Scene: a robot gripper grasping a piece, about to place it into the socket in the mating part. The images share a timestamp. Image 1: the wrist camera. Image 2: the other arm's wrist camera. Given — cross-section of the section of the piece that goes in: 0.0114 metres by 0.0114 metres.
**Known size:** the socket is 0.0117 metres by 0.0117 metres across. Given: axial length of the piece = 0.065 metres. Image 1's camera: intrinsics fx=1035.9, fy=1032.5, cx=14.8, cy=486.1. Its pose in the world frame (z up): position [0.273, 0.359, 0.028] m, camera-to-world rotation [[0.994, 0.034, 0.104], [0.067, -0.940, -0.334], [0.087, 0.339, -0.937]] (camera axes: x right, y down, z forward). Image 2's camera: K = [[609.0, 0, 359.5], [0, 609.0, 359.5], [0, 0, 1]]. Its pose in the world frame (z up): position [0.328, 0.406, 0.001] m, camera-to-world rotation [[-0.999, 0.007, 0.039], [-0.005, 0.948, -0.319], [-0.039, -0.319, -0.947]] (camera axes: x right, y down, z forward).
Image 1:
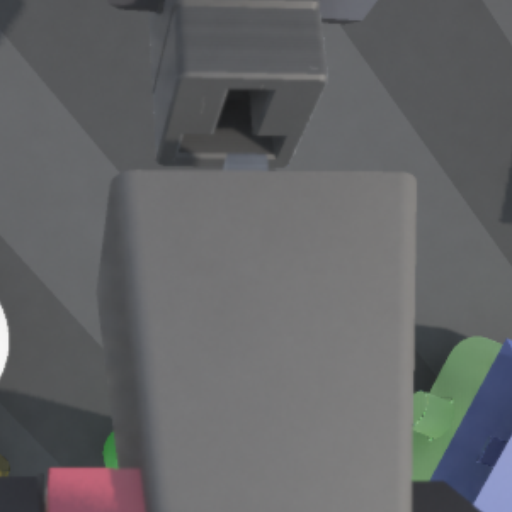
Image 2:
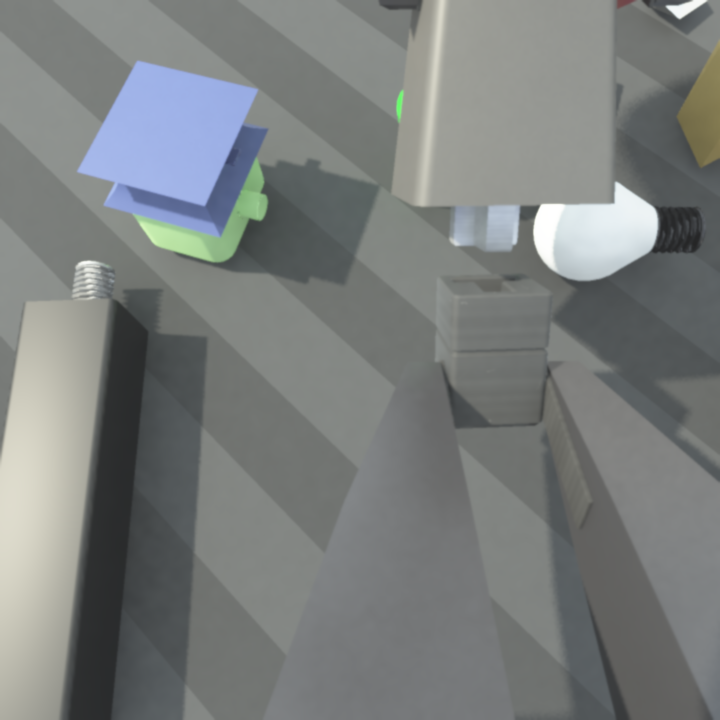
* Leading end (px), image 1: (237, 182)
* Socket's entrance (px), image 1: (237, 125)
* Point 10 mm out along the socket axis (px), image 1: (243, 200)
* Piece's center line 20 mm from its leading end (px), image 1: (246, 337)
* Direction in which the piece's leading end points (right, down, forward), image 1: [0.02, -0.95, 0.31]
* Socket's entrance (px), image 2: (491, 283)
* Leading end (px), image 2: (488, 246)
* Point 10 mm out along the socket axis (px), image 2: (494, 224)
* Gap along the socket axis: 6 mm
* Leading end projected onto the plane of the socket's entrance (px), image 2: (487, 280)
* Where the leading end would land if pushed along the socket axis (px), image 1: (233, 139)
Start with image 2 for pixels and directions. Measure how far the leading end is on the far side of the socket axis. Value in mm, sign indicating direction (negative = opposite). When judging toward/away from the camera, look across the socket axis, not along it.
2
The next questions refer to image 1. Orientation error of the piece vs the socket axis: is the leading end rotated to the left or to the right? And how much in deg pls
1° right
